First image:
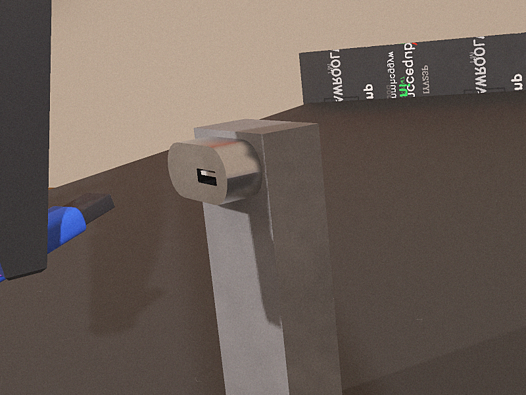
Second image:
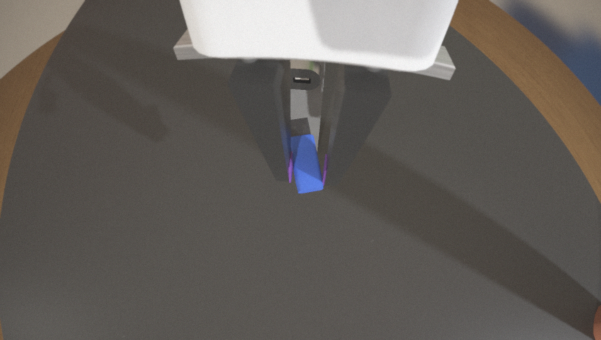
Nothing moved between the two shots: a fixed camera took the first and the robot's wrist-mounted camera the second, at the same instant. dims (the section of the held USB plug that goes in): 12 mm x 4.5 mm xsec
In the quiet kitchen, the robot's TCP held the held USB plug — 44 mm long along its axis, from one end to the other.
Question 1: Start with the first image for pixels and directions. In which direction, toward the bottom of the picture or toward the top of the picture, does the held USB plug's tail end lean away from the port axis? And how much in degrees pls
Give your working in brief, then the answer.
Leading end at (100, 199)
20 mm back along its center line: (48, 230)
If it were straight, that would be at (35, 213)
The difference has a component of 19.1 px toward the bottom of the picture
At about 3.51 px/mm, that's 19.1 / 3.51 = 5.4 mm
Its tail end leans asin(5.4 / 20) = 16° that way, so its leading end points toward the top of the picture
So: Down, 16°

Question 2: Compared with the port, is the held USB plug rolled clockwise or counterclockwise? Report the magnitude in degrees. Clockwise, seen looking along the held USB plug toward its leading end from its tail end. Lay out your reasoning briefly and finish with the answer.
Across its leading end, its midline runs from (98, 192) to (103, 206)
Matched to the port, that would run from (98, 192) to (103, 206)
So it's rolled about 0°
So: 0°

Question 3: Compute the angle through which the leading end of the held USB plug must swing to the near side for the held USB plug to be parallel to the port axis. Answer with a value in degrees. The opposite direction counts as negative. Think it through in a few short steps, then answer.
If it were straight, the held USB plug would be seen about 70° from end-on
It's seen about 58° from end-on
Its tail end leans 70 - 58 = 12° to the near side, so its leading end points to the far side
So: 12

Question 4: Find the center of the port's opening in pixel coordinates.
(206, 177)

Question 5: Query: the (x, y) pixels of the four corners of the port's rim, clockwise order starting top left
(196, 168), (215, 171), (217, 186), (198, 182)

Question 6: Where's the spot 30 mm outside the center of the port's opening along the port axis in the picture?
(122, 195)

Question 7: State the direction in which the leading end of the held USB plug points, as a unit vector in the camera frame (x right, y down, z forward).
[0.60, -0.44, 0.67]

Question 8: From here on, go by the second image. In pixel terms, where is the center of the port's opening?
(302, 80)

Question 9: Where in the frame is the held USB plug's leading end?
(297, 120)

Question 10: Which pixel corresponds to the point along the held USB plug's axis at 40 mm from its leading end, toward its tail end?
(309, 183)

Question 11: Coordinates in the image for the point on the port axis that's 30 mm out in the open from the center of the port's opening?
(297, 111)

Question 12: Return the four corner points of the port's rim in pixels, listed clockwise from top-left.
(293, 77), (310, 78), (310, 83), (293, 82)

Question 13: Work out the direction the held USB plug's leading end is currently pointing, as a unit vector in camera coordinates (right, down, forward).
[-0.17, -0.95, 0.27]

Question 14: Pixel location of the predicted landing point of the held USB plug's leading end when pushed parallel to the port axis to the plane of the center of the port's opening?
(303, 80)

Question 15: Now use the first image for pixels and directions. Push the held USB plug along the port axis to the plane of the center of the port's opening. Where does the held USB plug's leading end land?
(208, 176)

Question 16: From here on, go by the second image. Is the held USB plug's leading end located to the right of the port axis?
Yes

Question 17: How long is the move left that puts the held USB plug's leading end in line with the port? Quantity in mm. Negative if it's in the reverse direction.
1.0
